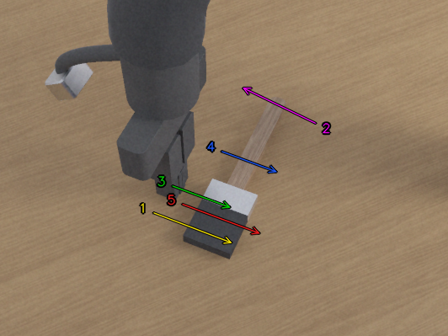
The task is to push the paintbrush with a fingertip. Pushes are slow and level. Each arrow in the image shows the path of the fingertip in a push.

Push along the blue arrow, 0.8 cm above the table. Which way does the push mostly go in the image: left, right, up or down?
right

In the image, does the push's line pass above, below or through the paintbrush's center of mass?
Above it

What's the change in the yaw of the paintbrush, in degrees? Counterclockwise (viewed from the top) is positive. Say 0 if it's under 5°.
-33
